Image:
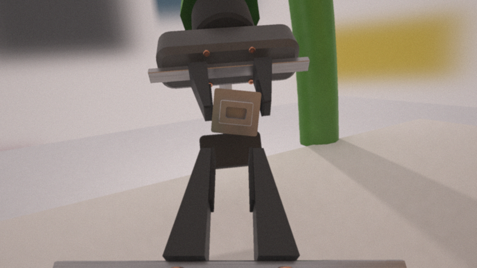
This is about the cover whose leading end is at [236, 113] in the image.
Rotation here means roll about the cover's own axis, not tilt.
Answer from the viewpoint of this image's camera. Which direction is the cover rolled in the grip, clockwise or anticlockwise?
Clockwise

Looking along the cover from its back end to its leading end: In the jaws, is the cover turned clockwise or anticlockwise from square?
Anticlockwise

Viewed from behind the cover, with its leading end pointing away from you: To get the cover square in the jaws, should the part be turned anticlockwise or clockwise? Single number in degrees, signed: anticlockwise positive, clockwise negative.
-10.4

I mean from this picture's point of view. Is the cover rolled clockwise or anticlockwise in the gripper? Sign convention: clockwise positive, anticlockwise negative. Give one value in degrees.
10.4
